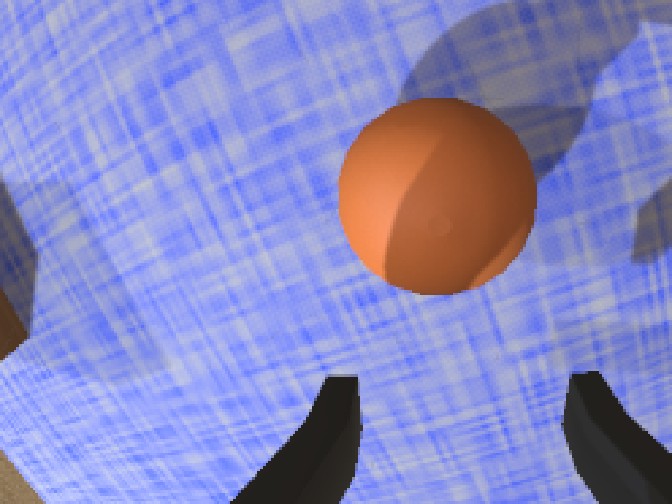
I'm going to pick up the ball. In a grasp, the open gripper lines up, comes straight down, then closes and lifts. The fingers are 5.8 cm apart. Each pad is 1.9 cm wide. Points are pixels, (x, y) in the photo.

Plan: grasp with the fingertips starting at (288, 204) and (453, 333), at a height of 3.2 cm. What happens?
It slips out of the fingers as they lift.
